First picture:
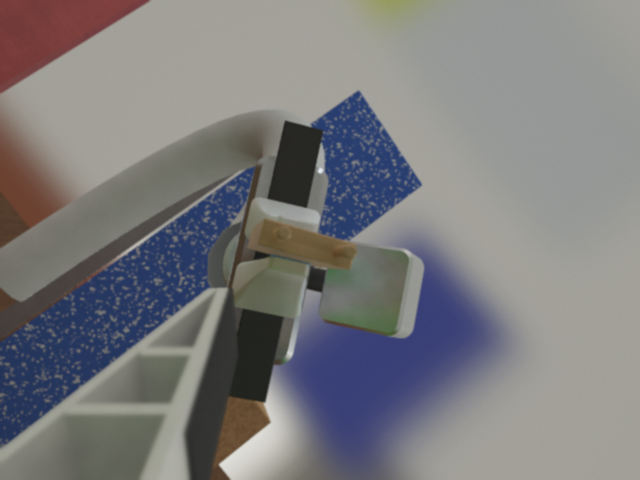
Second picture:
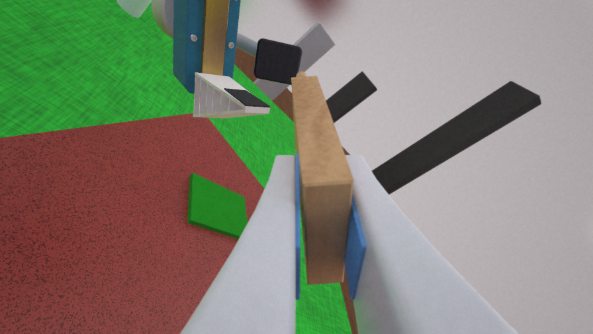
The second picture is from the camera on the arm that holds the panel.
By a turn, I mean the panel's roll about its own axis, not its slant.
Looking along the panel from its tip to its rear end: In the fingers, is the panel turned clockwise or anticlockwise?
clockwise

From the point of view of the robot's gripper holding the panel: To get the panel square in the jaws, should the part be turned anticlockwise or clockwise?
clockwise

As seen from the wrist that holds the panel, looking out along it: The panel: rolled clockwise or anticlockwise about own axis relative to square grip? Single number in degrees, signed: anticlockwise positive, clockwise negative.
3

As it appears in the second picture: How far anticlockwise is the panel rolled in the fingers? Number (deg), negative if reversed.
3
